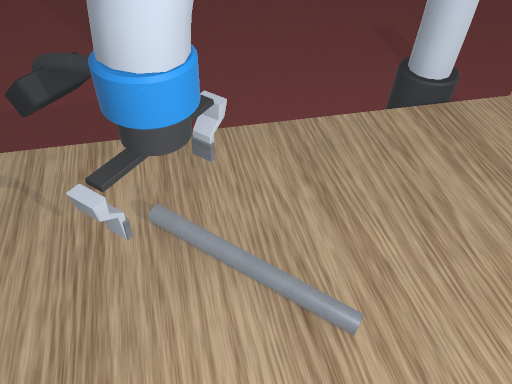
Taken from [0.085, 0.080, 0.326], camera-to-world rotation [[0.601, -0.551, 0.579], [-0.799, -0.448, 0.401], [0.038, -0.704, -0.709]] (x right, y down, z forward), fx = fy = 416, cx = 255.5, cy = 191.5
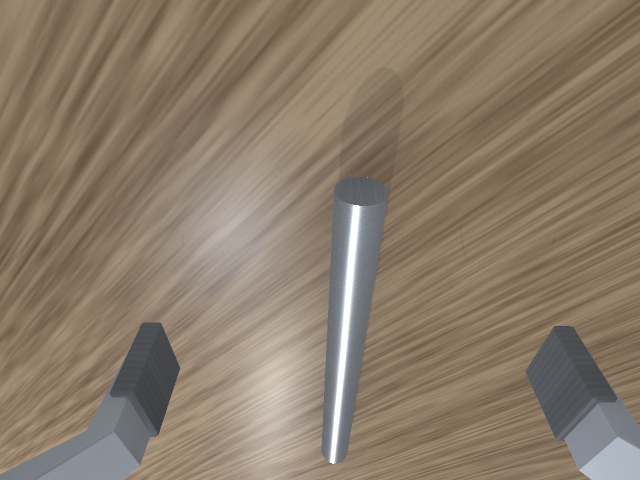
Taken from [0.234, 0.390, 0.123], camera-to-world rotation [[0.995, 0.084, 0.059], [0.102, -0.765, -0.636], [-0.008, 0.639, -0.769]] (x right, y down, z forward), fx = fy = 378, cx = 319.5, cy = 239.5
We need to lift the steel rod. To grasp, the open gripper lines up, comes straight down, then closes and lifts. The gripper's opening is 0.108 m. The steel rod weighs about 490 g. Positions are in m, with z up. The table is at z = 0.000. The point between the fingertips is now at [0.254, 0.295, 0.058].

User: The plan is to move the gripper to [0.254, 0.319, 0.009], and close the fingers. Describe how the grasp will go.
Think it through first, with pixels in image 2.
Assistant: Open fingertips: [205, 191] and [510, 193]
Their height above the table: 0.009 m
Way in: clear.
The fingers overlap it by 0.010 m from their tips.
Width at the pads: 0.018 m
Once gripped, the pads press on it about 5° from head-on.
Weight: about 490 g
Center of mass: [343, 364], 0.106 m horizontally from the middle of where it's gripped
That's more twist than the pads can resist.
Answer: It swings in the fingers, since they grip too far from its center of mass.
